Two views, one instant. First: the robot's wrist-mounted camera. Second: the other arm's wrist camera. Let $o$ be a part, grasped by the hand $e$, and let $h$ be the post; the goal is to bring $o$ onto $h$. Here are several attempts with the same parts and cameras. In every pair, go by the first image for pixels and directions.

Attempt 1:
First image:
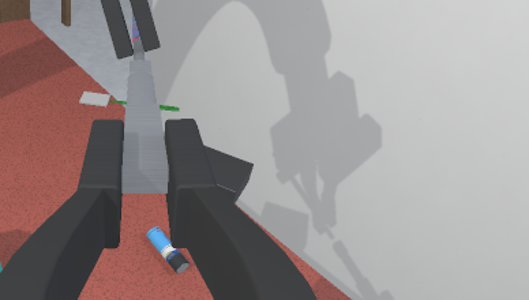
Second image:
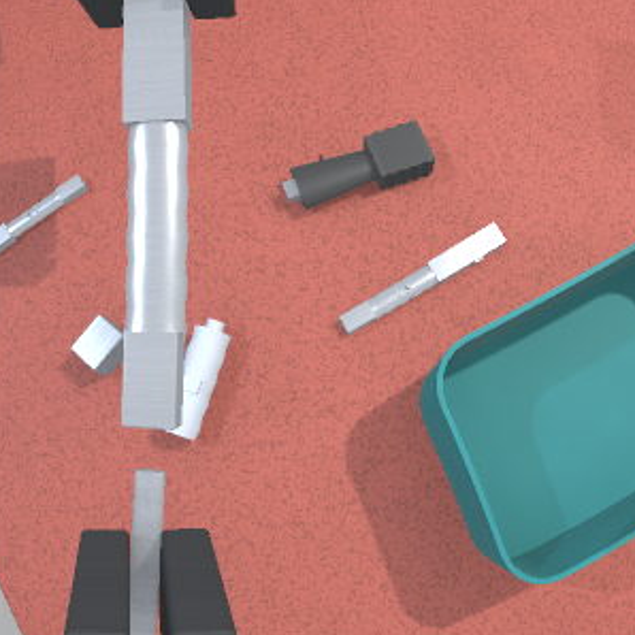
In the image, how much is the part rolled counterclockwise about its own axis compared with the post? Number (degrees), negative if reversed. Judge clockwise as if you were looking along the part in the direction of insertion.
0

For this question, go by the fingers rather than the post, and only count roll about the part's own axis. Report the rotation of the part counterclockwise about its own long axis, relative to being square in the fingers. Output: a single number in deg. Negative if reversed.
0

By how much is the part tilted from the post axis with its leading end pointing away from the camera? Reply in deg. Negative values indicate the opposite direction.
0

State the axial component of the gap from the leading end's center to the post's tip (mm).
8.1 mm

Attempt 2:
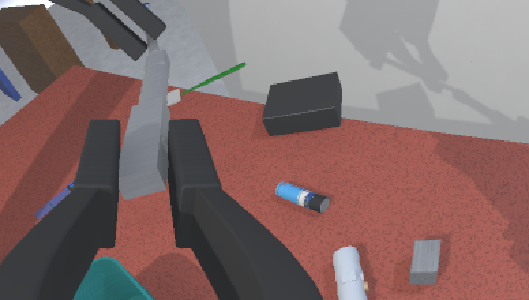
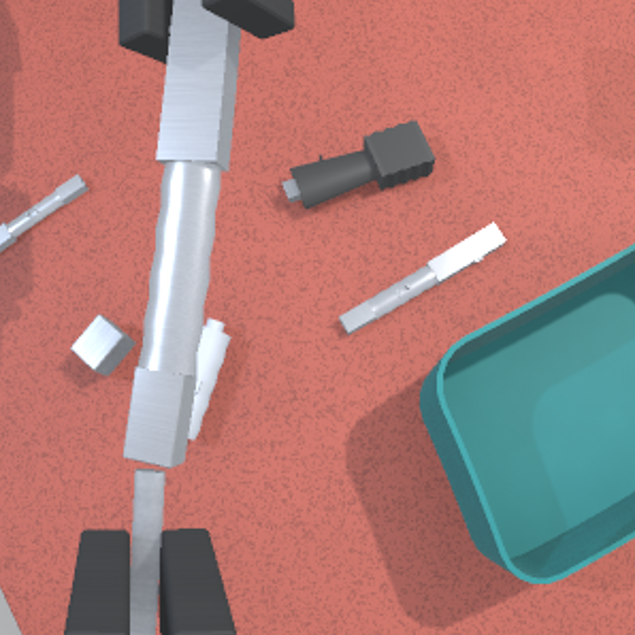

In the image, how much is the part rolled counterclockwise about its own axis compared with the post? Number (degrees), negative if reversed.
-11

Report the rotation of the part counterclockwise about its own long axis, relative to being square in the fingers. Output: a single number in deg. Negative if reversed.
22

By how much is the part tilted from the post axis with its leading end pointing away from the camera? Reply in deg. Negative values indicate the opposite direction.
-2

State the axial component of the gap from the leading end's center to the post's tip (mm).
1.3 mm

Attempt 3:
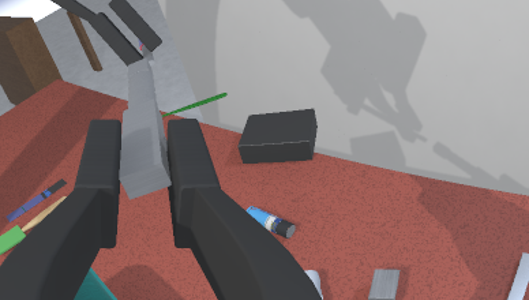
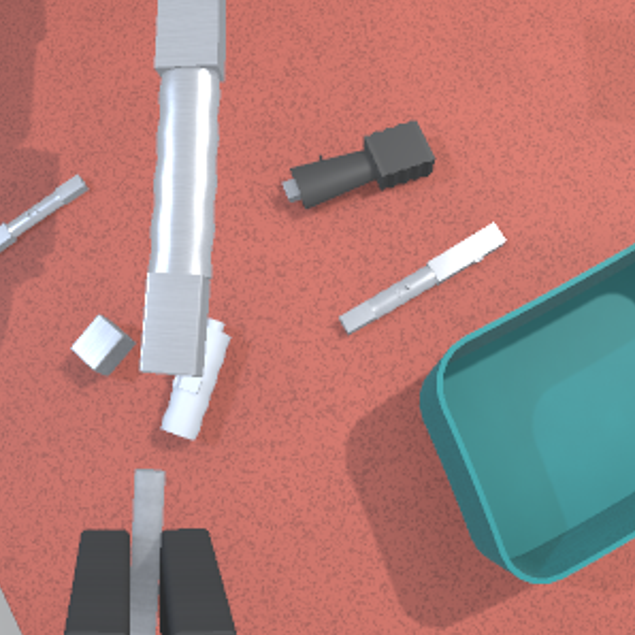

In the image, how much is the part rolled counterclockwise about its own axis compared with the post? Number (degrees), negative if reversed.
-3

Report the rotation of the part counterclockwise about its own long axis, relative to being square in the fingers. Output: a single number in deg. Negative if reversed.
23

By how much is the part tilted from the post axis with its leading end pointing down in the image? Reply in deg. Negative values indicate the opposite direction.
-4

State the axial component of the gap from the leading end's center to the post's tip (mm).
17.8 mm

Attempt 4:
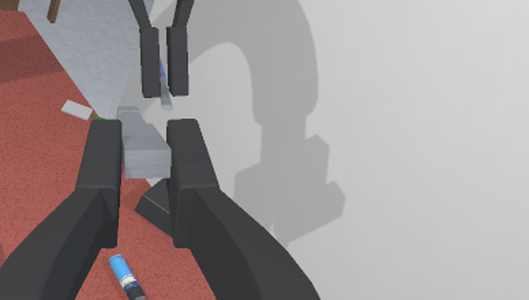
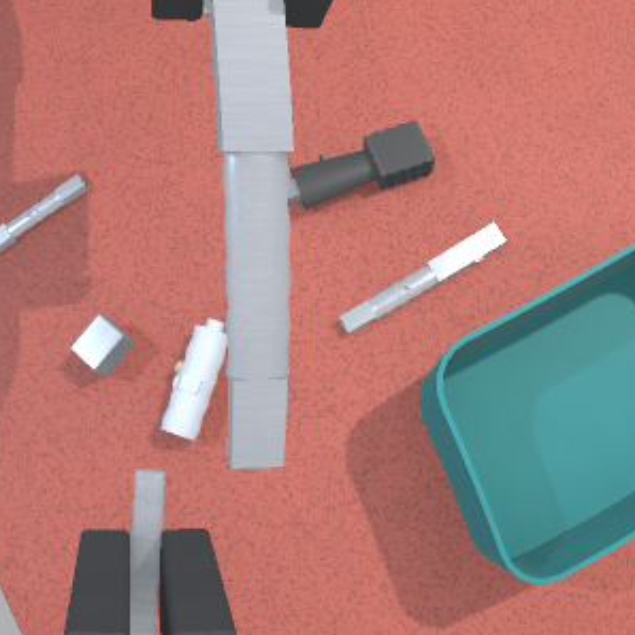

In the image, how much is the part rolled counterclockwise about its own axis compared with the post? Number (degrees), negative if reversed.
13

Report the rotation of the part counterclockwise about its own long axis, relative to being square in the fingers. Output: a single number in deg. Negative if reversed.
1

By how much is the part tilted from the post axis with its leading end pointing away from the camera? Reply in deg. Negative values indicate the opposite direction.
14

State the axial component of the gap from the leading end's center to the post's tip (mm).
2.0 mm
